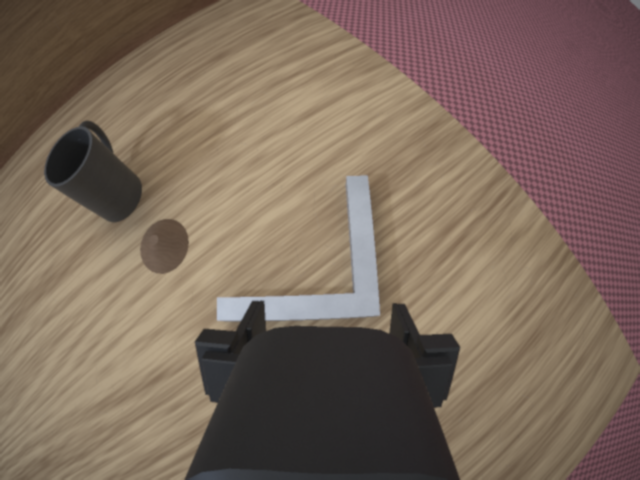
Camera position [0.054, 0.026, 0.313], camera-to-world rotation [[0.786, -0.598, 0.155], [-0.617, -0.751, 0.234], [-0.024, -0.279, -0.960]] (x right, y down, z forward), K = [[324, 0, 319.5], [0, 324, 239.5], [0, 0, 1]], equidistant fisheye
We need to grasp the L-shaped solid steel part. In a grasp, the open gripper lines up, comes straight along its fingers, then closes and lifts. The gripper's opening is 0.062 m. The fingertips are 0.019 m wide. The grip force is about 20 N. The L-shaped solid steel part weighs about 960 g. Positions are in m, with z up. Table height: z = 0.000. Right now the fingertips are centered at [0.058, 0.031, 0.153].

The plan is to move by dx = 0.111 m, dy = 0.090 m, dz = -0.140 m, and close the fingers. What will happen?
It swings in the fingers, since they grip too far from its center of mass.

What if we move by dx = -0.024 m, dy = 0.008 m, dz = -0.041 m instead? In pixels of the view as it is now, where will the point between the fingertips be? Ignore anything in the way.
[289, 335]

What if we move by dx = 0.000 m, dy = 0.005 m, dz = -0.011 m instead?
[322, 313]
